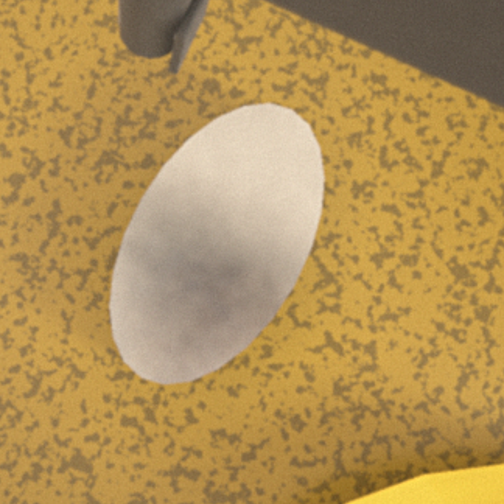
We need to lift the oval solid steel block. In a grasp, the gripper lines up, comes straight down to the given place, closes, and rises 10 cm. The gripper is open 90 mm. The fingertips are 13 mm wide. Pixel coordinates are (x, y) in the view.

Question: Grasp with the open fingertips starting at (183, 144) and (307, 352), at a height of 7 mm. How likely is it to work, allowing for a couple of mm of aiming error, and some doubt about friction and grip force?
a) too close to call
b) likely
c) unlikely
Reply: a
